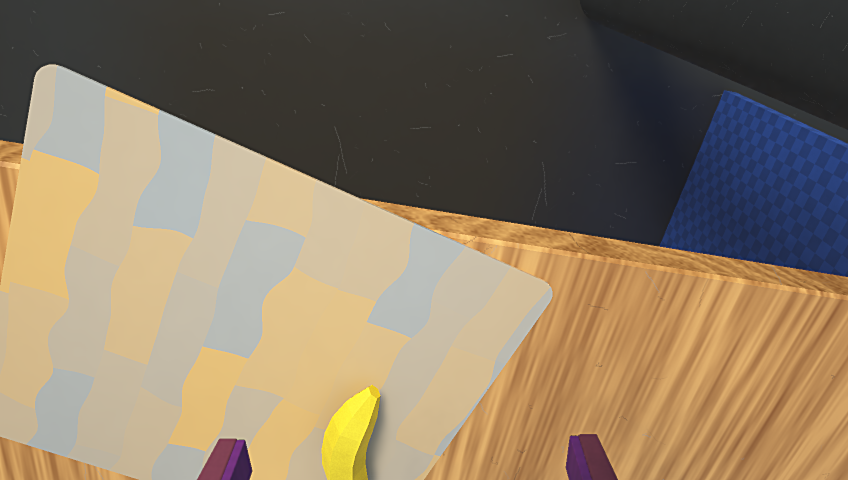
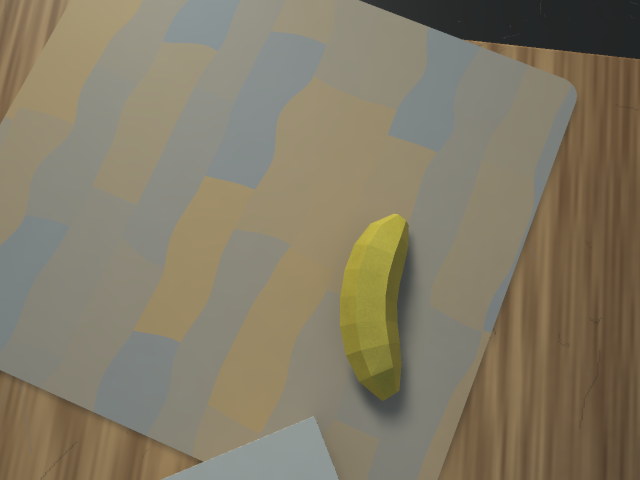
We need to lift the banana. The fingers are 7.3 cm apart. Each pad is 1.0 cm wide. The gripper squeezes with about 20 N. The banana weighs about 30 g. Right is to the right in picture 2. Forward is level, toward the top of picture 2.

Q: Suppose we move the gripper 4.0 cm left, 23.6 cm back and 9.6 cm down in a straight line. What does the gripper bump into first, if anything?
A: Nothing
